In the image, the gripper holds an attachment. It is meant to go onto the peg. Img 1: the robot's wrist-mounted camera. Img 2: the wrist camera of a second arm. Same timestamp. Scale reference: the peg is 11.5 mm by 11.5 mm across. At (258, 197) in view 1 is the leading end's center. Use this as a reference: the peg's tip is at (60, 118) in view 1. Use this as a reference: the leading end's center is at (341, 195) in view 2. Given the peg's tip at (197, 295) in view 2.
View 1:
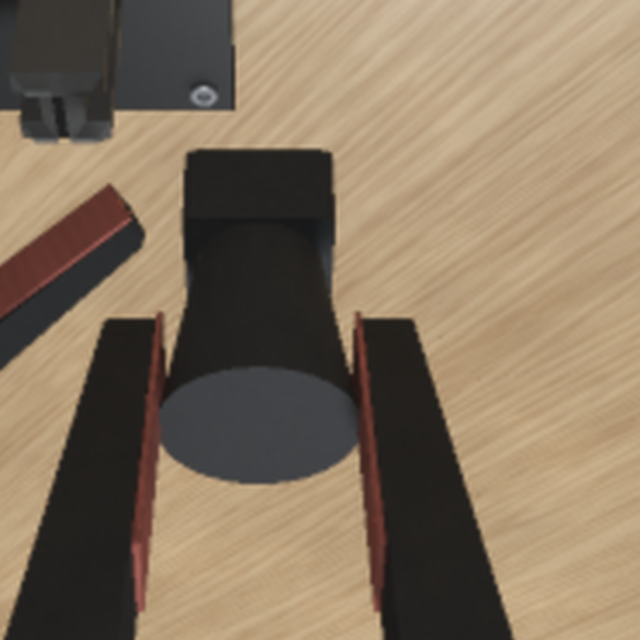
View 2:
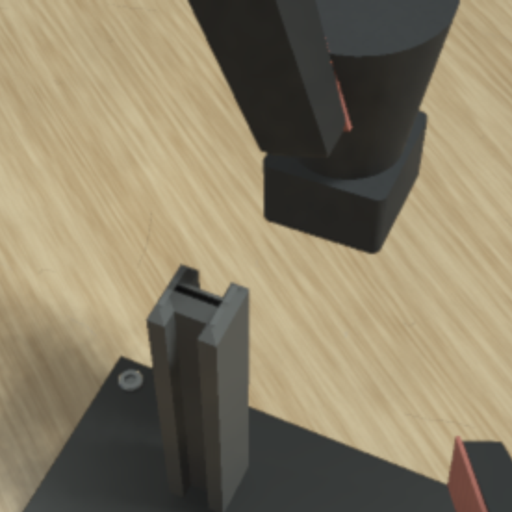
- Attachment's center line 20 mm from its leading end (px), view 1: (258, 321)
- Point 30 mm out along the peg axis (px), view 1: (37, 317)
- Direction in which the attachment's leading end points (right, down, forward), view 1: [0.00, -0.80, 0.61]
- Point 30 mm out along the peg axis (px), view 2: (188, 143)
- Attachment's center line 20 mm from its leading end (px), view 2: (349, 90)
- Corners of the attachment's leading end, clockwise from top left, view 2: (309, 138), (421, 171), (377, 258), (260, 220)
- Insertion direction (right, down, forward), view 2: [0.03, 0.50, 0.87]
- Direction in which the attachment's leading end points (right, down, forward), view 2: [0.06, 0.51, 0.86]
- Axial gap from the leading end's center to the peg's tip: 2.4 mm
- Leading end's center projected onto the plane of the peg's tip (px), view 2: (340, 206)
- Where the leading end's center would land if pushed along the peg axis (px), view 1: (258, 184)
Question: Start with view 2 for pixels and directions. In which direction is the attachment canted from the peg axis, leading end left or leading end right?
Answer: Right
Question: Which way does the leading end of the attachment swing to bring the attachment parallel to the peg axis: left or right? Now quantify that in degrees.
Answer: 2° left
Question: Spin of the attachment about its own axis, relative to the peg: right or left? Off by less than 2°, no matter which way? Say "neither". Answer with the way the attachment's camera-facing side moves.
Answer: neither
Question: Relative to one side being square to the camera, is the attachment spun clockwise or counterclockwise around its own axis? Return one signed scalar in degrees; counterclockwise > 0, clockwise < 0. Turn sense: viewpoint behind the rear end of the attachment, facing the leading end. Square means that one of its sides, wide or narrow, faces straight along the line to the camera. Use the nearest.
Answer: -19
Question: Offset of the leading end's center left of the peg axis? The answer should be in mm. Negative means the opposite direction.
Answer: -20.8
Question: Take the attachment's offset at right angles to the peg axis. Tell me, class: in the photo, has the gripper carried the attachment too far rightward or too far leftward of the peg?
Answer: It has carried it too far rightward.
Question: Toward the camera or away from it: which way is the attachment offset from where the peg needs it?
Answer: Away
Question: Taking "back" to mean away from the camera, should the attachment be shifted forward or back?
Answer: forward
